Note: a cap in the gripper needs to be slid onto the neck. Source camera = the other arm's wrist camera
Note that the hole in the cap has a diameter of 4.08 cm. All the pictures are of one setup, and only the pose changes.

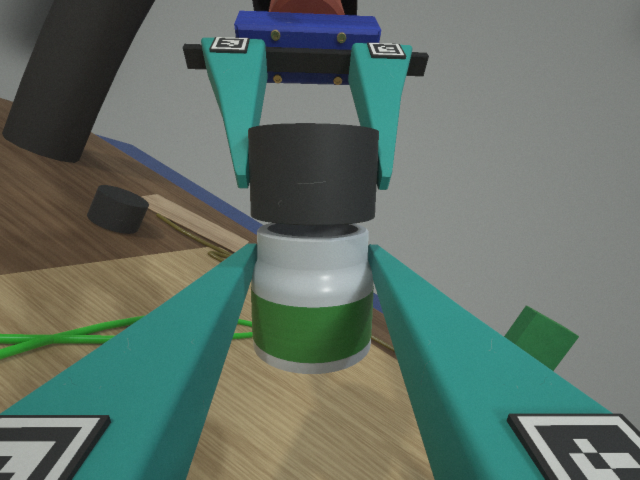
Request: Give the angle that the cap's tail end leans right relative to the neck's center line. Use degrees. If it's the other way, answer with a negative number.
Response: 0
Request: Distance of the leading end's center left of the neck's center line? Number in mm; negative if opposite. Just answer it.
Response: 0
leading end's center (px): [313, 215]
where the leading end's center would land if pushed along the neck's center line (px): [313, 227]

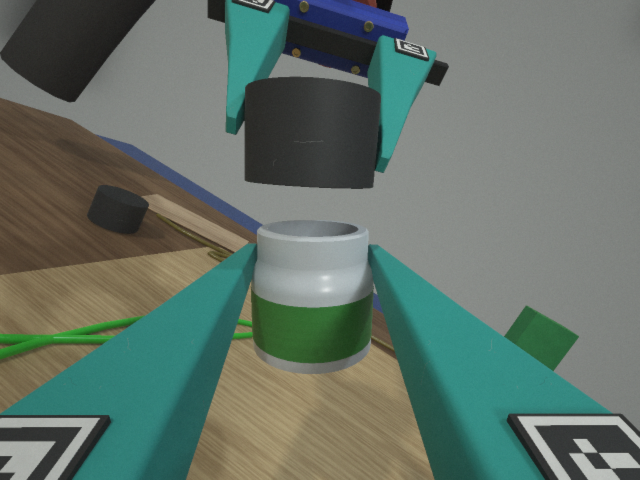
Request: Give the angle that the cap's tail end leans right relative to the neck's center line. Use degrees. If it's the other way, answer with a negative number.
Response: 2
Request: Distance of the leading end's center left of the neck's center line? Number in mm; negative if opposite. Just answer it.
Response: 1
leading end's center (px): [309, 183]
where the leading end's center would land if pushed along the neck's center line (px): [309, 228]

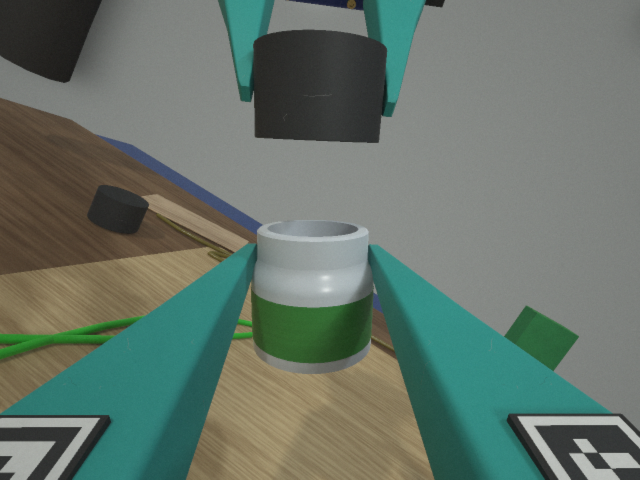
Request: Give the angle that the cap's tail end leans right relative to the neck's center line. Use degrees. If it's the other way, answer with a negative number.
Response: 2
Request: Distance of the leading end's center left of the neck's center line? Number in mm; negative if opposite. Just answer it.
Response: -1
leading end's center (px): [317, 140]
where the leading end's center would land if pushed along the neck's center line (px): [316, 225]

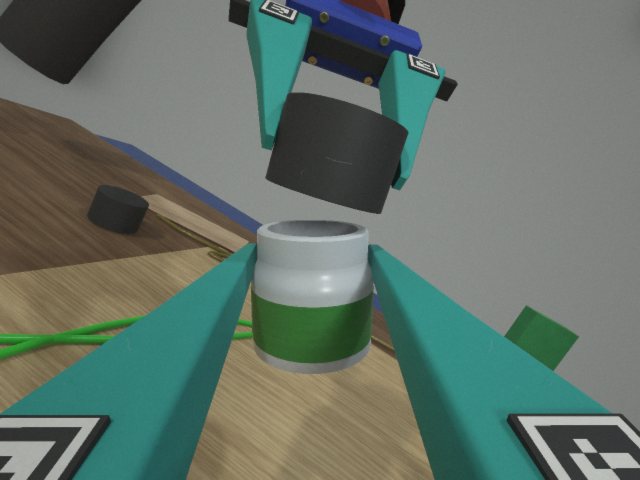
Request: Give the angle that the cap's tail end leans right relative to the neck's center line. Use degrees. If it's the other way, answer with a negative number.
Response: 16
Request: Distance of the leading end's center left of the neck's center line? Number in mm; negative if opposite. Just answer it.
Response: -4
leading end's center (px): [323, 195]
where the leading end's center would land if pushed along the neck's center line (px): [323, 226]

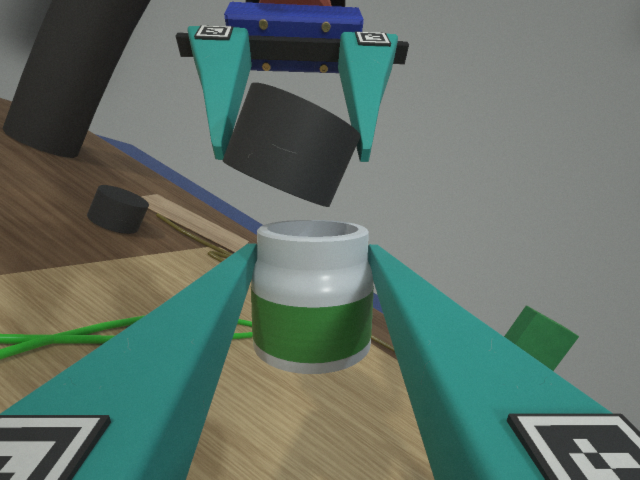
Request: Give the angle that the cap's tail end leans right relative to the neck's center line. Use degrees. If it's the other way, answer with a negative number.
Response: 23
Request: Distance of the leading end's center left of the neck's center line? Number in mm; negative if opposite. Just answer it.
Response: 13
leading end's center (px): [277, 184]
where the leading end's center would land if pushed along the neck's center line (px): [278, 222]

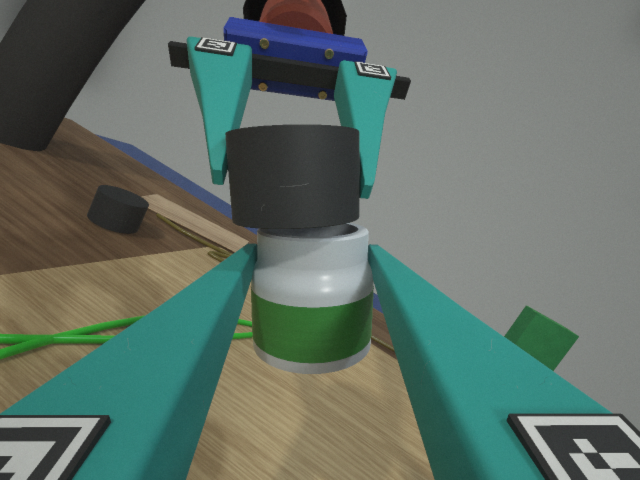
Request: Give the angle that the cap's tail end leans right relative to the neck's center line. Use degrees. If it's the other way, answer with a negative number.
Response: -2
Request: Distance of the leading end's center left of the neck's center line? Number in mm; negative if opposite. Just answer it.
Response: 6
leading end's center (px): [296, 218]
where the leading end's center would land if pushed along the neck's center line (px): [296, 228]

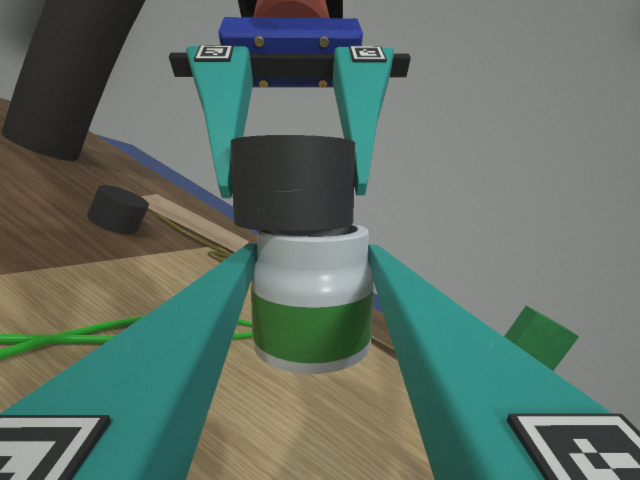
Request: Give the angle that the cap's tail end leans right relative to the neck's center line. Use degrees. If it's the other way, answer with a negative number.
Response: 0
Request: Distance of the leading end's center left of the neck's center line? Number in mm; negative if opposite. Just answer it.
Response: 7
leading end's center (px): [294, 222]
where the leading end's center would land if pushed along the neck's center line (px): [294, 225]

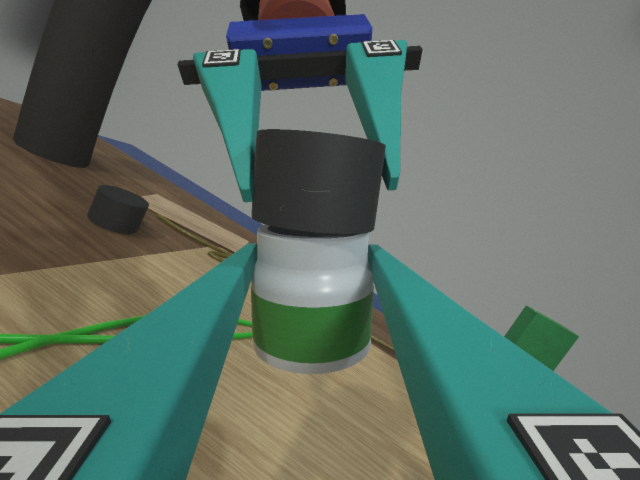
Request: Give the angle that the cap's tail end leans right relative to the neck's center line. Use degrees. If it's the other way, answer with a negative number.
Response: 5
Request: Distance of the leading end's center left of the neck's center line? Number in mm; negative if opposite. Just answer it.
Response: 0
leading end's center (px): [313, 221]
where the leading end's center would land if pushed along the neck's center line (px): [313, 227]
